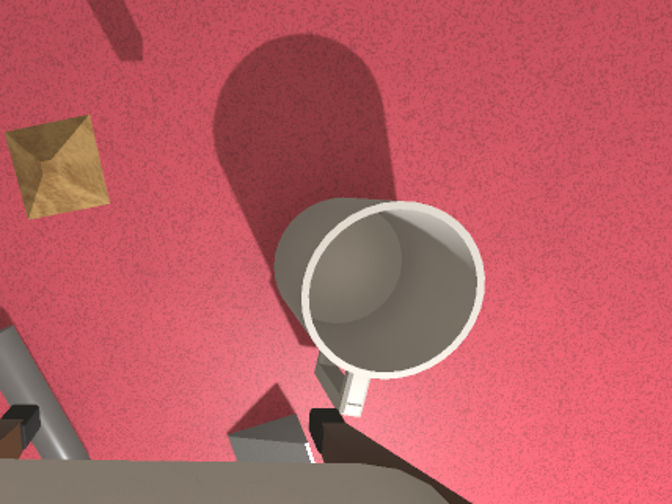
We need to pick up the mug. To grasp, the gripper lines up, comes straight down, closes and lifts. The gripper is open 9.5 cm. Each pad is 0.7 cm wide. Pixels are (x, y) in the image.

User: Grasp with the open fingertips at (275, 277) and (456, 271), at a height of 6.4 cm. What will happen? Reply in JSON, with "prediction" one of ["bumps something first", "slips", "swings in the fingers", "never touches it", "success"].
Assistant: {"prediction": "success"}
